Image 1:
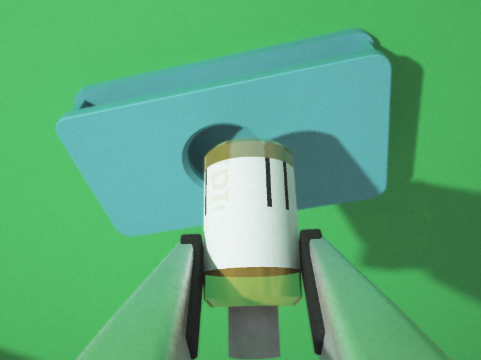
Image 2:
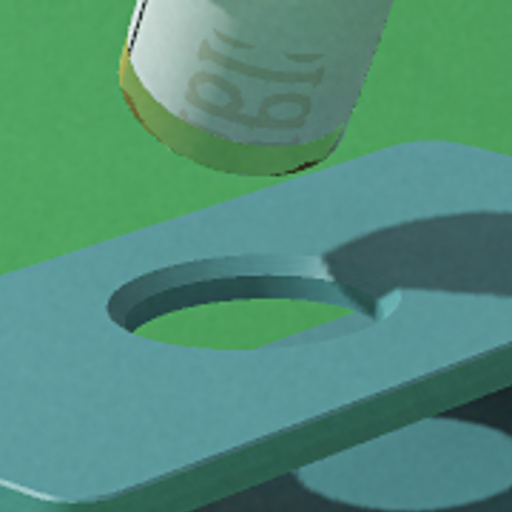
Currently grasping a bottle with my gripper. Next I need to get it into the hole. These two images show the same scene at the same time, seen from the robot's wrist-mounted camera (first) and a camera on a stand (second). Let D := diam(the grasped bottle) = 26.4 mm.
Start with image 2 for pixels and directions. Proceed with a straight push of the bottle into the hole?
No. Swing the bottle's rear end 16 degrees left and 27 degrees to the far side, pivoting on its leading end. Shift the bottle 1.8 mm right and 17.1 mm to the near side. Then guide it straight in.
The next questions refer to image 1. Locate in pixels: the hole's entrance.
(226, 160)
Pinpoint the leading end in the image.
(248, 153)
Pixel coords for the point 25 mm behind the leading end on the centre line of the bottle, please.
(250, 235)
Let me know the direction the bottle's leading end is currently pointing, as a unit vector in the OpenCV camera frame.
[-0.02, -0.94, 0.34]
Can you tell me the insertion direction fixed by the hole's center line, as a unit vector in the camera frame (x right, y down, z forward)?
[-0.01, -0.64, 0.77]
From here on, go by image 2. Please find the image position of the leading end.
(229, 105)
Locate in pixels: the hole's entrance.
(253, 300)
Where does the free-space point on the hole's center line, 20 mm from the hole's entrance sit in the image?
(246, 124)
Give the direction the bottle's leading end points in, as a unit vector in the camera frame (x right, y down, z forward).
[-0.22, 0.62, 0.75]
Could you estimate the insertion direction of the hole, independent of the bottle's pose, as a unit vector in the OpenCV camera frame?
[0.05, 0.91, 0.41]
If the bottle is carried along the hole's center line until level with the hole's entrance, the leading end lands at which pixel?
(235, 252)
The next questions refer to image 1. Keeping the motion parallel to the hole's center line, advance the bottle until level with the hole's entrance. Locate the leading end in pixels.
(247, 123)
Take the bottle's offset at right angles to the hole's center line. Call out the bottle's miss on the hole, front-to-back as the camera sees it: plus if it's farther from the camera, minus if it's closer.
-15.5 mm
